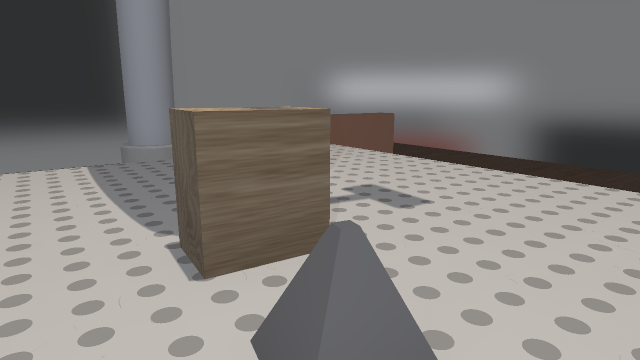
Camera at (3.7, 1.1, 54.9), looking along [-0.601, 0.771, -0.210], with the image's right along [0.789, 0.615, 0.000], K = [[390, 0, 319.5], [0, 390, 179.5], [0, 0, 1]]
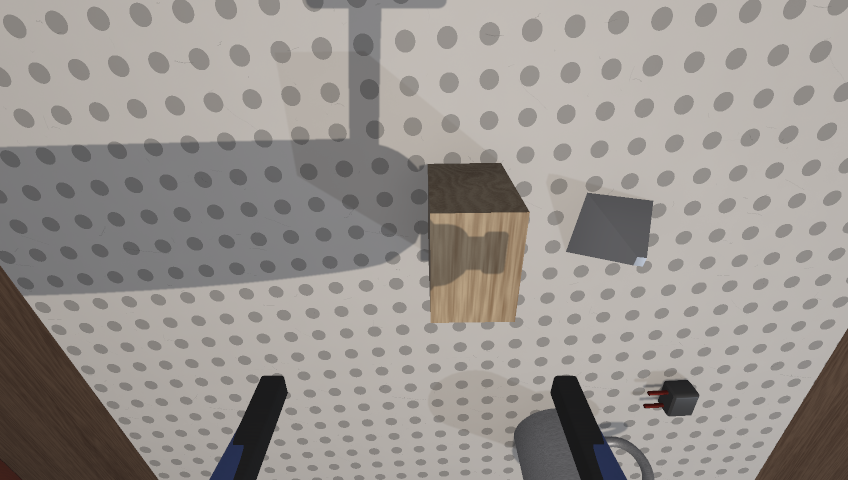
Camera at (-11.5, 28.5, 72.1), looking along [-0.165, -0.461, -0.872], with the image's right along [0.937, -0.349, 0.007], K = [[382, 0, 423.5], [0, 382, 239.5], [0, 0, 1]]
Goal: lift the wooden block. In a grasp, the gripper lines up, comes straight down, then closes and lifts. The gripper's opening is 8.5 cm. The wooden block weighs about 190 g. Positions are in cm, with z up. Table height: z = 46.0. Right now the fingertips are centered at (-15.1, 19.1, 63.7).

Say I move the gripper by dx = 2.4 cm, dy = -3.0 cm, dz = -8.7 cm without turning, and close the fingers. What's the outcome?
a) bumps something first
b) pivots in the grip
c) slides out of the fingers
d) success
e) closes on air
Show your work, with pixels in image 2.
Open fingertips: (402, 278) and (558, 279)
Their height above the table: 9.1 cm
Way in: clear.
Between the pads: nothing. They close 0.9 cm short of it.
Answer: e

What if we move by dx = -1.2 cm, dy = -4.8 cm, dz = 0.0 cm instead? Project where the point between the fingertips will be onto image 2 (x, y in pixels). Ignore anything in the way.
(434, 471)

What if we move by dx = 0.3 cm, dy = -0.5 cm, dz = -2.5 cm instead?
(432, 338)
